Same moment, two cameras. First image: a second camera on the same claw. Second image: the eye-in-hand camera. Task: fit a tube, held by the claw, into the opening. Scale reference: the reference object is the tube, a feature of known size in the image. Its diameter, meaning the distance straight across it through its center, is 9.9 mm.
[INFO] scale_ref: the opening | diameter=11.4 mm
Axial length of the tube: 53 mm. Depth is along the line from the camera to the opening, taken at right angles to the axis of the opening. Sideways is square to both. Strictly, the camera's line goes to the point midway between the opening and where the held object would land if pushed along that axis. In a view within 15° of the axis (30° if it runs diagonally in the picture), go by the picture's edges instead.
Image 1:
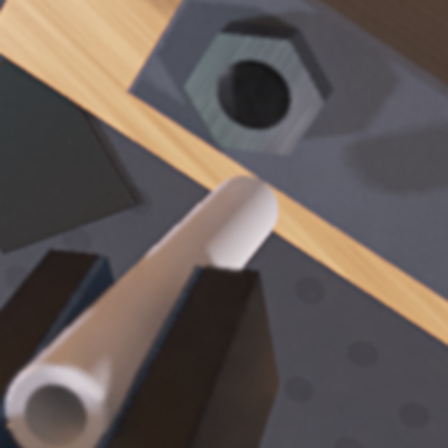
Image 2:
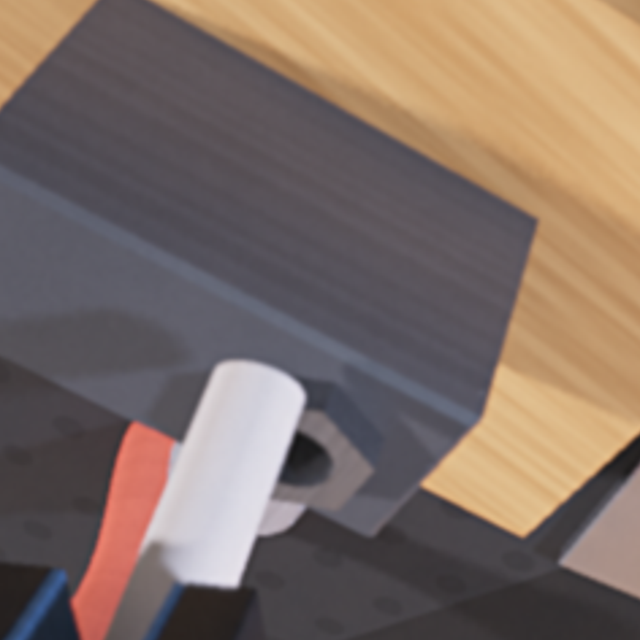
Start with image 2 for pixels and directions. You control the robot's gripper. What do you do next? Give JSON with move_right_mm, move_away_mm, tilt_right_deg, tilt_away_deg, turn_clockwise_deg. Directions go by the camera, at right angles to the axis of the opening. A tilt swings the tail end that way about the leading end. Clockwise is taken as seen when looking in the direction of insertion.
{"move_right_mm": 6.2, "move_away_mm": 15.4, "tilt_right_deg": -3, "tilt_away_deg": -11, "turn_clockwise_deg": 0}
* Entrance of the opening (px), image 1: (253, 95)
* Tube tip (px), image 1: (244, 208)
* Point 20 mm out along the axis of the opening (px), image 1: (197, 165)
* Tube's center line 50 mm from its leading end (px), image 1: (70, 398)
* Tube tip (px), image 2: (259, 386)
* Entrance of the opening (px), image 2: (287, 457)
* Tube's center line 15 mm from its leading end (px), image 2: (208, 515)
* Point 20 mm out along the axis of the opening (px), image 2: (224, 606)
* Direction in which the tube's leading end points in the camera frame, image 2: [0.19, -0.75, 0.64]
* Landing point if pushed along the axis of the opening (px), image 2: (271, 362)
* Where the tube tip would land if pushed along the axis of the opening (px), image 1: (253, 195)
